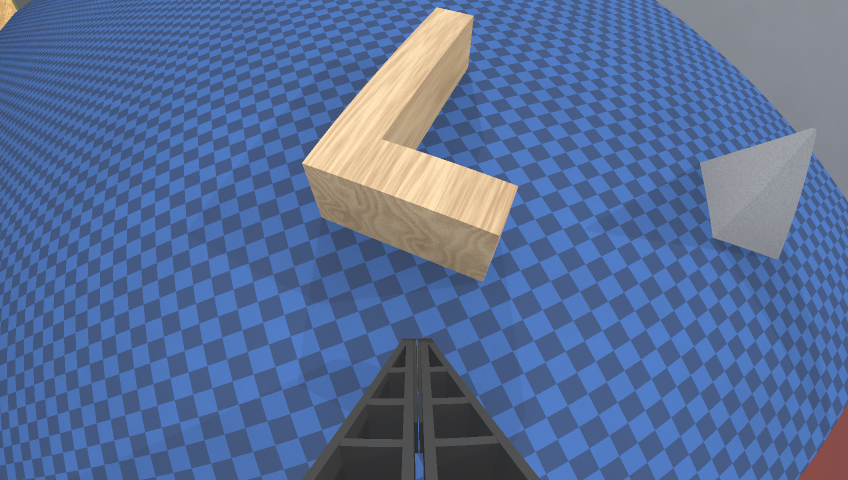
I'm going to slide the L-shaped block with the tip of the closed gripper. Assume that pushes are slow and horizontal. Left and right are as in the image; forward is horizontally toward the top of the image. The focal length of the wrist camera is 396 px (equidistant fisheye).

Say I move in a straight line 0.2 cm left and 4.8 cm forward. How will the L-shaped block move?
It slides along with almost no turn.

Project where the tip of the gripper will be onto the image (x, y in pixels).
[413, 216]

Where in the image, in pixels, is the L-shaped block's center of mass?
[412, 127]

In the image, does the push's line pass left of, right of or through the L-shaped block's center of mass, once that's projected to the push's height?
Through it

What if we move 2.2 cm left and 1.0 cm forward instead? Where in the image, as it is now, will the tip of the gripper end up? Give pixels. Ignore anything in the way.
[347, 319]

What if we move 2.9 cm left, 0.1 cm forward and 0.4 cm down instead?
[324, 350]

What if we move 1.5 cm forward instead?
[417, 306]
